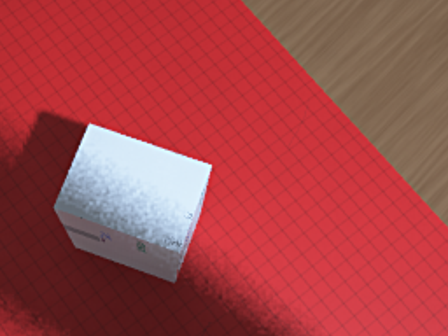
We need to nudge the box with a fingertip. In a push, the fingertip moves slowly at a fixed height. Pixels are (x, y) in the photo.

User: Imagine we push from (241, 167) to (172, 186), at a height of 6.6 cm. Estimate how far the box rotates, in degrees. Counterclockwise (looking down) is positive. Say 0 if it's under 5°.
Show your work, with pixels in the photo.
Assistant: In the photo, it goes mostly left.
The center of mass is at (136, 210). Projected to the push's height, it's at (134, 196).
The push's line passes through the center of mass.
Pushing left, through the center of mass, slides it with almost no turn.
Answer: 0
